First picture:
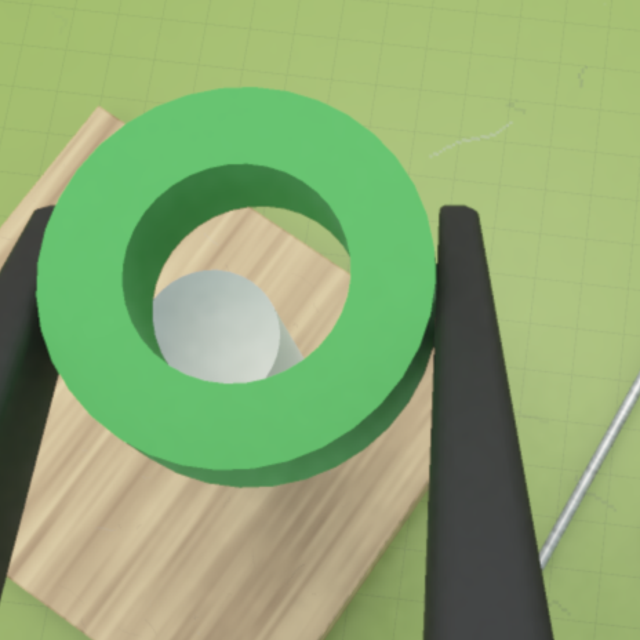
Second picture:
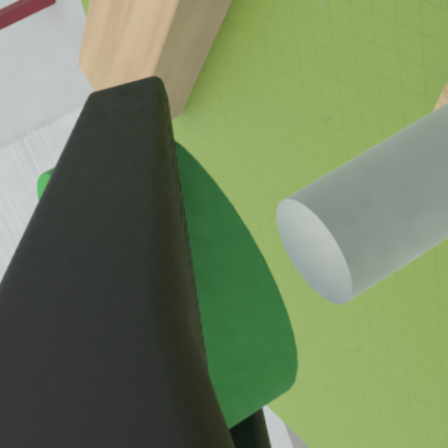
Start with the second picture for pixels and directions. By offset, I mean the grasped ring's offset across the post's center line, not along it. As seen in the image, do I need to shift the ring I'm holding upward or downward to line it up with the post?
downward

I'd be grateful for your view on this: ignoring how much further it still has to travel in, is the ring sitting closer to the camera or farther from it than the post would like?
closer

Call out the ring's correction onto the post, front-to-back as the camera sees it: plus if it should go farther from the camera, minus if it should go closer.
+5.0 mm
